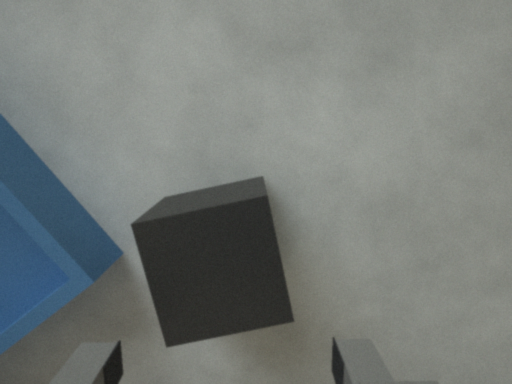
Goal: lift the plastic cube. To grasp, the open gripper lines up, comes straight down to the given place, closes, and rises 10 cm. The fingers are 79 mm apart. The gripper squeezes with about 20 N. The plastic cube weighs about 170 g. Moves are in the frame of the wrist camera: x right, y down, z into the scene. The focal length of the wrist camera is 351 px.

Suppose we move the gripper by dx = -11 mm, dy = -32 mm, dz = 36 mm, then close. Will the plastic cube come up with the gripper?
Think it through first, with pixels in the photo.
Open fingertips: (128, 254) and (292, 253)
Their height above the table: 37 mm
Way in: clear.
The fingers overlap it by 20 mm from their tips.
Width at the pads: 61 mm
Once gripped, the pads press on it about 10° from head-on.
Weight: about 170 g
Center of mass: (220, 250), 2 mm horizontally from the middle of where it's gripped
The pads can hold that.
Answer: Yes.
